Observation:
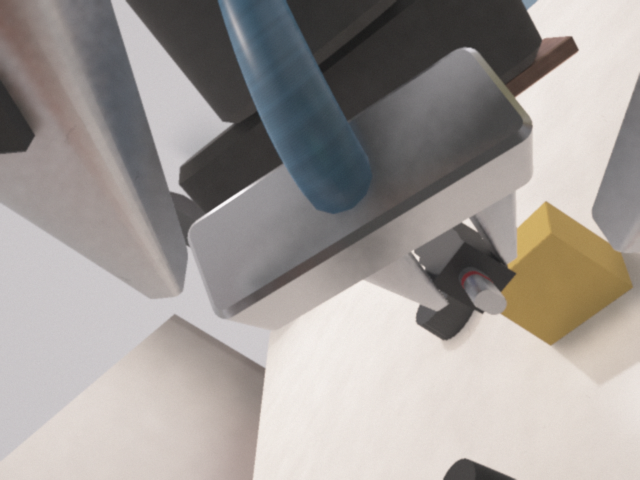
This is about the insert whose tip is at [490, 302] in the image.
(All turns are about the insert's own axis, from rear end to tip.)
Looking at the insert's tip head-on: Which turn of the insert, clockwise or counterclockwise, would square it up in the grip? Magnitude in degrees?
Clockwise, 22°

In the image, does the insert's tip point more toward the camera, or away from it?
Toward

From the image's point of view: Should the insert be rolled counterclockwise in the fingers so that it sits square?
No

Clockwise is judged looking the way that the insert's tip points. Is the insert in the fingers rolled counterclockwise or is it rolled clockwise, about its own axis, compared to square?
Clockwise
